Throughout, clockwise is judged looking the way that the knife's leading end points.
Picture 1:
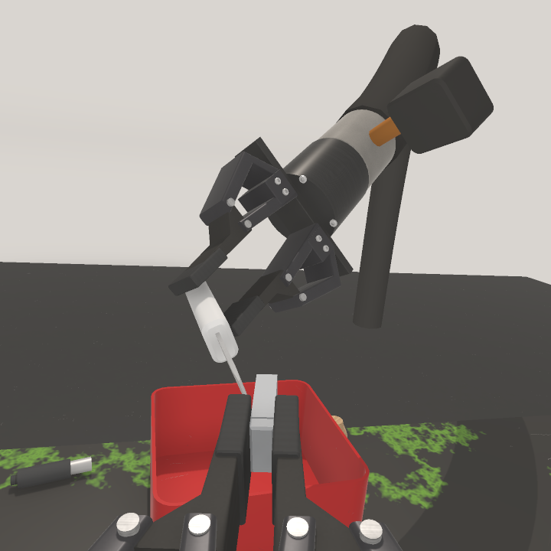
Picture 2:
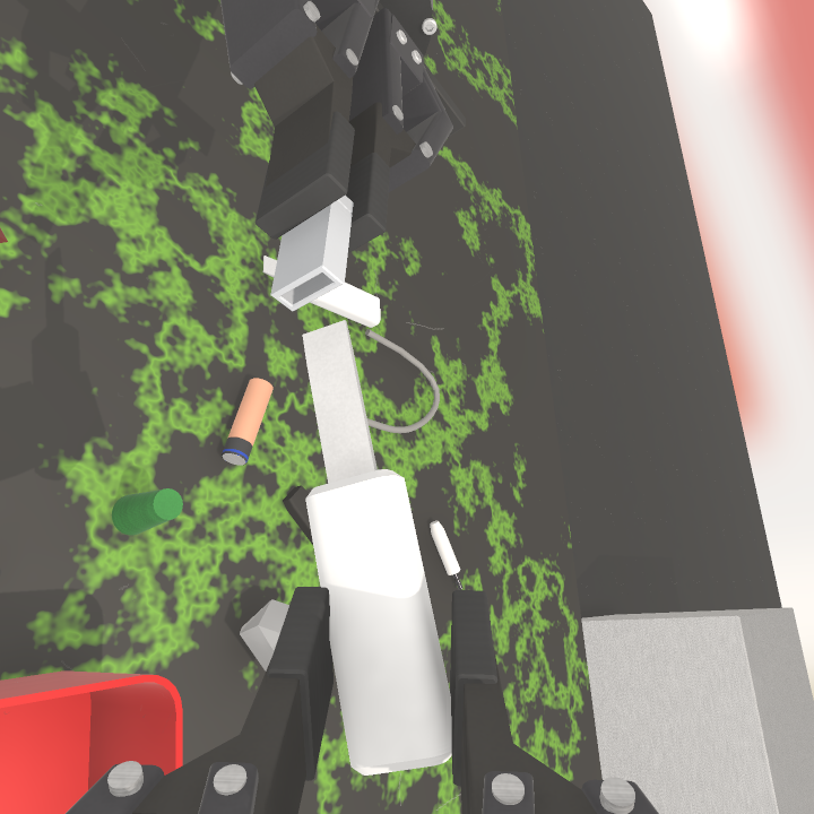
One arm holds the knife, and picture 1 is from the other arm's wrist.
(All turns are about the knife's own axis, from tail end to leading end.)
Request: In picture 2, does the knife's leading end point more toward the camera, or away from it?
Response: Away

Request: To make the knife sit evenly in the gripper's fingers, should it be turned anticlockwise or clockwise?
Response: Clockwise

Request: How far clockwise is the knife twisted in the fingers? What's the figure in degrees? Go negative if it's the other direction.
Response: -17
